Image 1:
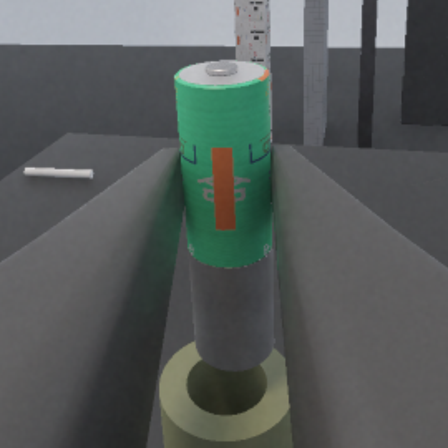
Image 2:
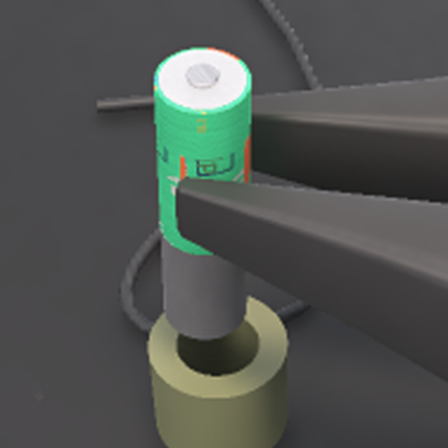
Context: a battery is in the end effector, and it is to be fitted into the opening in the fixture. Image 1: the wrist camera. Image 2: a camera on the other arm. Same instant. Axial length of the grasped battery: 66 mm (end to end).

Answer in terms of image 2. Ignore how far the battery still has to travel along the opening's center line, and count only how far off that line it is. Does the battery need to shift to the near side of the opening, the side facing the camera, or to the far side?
near
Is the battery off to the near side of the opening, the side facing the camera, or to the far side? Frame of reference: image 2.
far
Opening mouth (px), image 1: (226, 381)
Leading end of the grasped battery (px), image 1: (234, 341)
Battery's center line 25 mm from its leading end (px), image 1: (230, 249)
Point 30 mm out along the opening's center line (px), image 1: (221, 269)
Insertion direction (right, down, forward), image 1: [0.04, 0.96, 0.29]
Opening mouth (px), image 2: (217, 343)
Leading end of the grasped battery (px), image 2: (205, 308)
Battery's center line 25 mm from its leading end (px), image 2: (204, 229)
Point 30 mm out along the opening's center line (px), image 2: (212, 249)
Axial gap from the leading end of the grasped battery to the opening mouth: 8.6 mm
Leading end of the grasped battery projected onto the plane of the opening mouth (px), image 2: (207, 334)
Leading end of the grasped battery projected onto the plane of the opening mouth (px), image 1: (235, 371)
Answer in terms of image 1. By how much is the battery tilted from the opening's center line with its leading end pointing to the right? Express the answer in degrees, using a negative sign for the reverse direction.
0
